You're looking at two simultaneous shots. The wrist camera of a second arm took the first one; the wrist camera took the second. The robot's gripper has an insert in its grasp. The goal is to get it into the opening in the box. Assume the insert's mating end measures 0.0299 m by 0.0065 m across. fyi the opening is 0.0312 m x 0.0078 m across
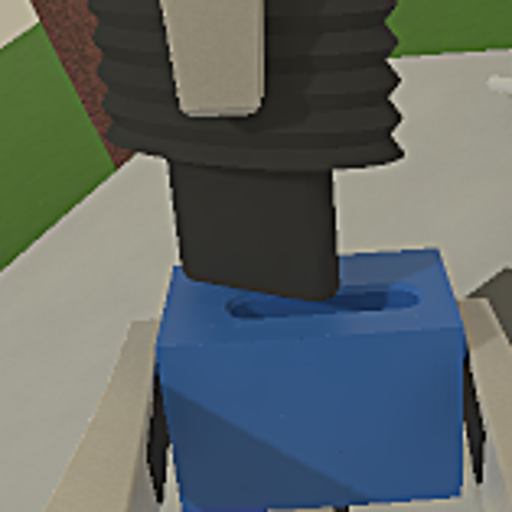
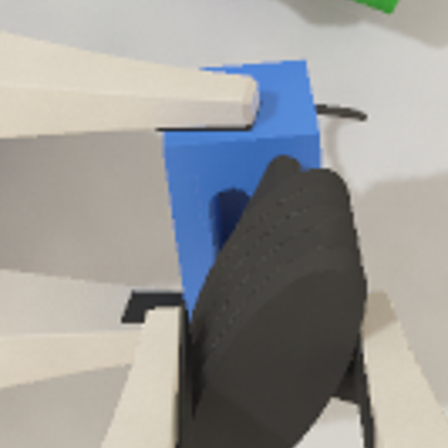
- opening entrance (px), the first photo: (324, 300)
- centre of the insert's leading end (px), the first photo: (259, 283)
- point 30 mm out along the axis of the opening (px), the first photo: (313, 127)
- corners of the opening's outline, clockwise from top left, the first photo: (233, 296), (415, 283), (420, 304), (230, 317)
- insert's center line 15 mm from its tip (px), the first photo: (250, 201)
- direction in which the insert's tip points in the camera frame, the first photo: [0.08, 0.91, 0.41]
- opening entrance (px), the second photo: (238, 257)
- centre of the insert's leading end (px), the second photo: (259, 214)
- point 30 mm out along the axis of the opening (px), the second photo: (243, 352)
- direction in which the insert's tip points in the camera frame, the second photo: [-0.05, -0.55, 0.83]
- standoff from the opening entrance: 2 mm
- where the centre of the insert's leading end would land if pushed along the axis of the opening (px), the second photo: (259, 210)
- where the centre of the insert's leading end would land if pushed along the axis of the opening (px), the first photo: (259, 291)

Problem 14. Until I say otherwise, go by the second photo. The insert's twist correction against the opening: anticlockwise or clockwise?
The twist correction is anticlockwise.

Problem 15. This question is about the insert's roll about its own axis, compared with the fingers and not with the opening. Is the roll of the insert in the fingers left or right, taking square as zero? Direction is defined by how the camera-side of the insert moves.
right

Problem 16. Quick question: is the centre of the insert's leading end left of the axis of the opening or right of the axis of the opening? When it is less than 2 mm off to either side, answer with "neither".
right

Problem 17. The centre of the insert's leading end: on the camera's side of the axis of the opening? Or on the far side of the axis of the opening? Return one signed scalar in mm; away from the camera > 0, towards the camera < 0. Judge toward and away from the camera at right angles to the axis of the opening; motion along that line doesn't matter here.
-11

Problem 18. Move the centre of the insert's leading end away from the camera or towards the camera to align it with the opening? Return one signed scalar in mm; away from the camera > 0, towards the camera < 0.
11

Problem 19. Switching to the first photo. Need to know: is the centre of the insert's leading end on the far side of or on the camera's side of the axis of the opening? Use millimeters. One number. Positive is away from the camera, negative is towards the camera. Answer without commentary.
5

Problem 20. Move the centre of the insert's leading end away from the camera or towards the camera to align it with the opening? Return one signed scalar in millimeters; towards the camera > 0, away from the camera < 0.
5
